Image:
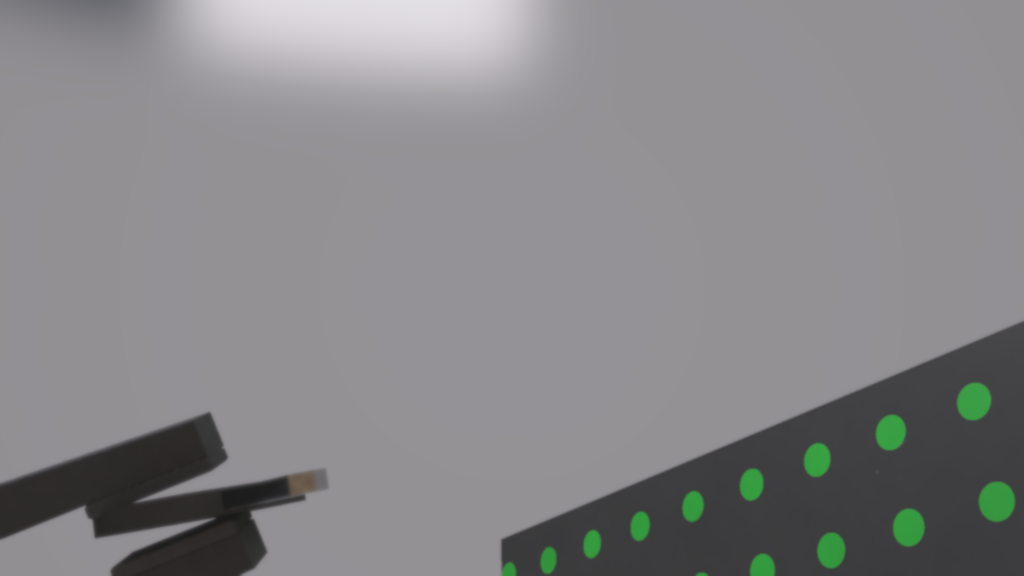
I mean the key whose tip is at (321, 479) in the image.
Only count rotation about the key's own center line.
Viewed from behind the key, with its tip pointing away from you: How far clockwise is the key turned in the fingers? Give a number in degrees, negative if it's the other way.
-16

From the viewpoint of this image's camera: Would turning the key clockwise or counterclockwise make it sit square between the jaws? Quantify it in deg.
Counterclockwise, 16 degrees

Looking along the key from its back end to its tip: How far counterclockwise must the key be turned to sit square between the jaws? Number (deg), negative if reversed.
-16
